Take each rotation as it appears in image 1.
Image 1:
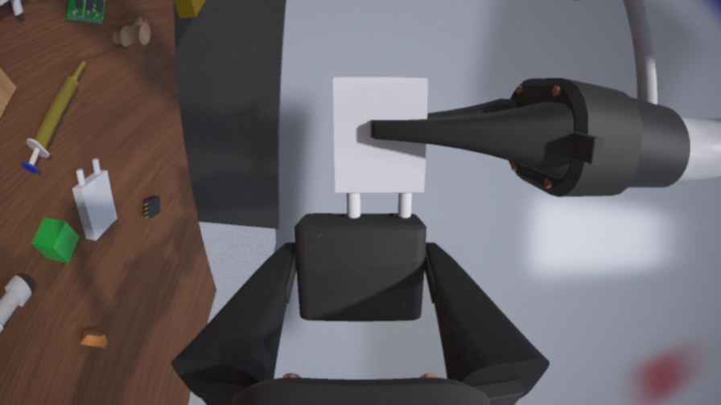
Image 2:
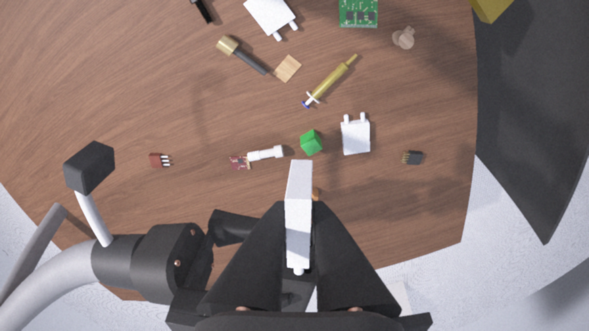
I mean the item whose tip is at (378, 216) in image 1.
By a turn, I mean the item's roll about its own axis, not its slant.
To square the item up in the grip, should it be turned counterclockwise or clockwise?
counterclockwise

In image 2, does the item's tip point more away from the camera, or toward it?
away

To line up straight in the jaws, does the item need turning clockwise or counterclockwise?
counterclockwise
